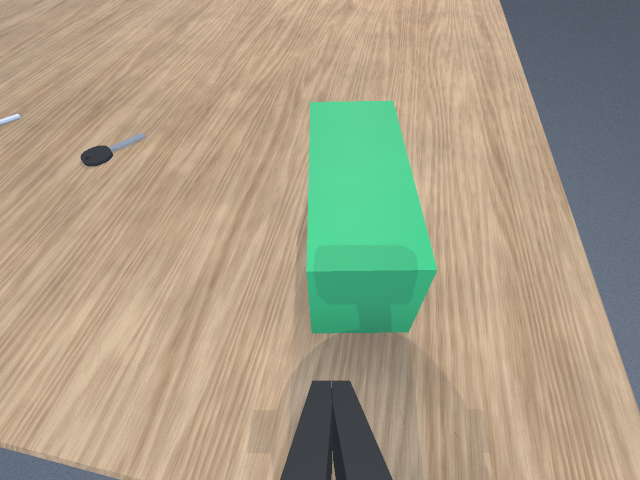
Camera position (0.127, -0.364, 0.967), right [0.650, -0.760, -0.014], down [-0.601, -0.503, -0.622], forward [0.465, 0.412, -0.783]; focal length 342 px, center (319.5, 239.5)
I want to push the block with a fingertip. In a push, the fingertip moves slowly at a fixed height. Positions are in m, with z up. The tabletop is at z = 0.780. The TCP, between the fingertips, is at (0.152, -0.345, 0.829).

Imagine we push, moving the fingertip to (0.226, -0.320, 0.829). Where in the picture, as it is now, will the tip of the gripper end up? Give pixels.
(386, 249)

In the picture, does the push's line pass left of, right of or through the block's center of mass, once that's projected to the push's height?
Right of it

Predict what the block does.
It slides, and turns counterclockwise by about 5° (seen from above).

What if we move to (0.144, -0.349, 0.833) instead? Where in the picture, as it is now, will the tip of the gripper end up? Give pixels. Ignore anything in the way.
(323, 430)

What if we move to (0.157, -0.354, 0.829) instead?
(358, 411)

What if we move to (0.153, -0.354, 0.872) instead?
(362, 384)

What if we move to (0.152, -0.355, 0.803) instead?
(348, 436)
